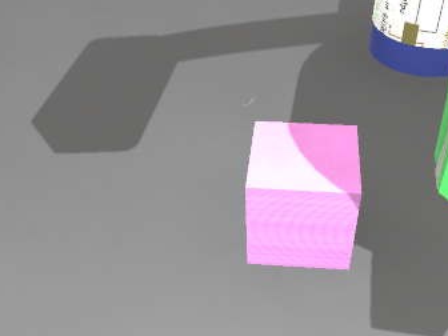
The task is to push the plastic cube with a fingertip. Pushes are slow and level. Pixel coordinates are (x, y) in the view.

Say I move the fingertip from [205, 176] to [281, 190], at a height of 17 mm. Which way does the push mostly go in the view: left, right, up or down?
right

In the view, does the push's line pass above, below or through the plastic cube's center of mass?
Through it

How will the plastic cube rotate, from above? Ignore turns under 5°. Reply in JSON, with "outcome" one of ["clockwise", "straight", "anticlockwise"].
{"outcome": "straight"}
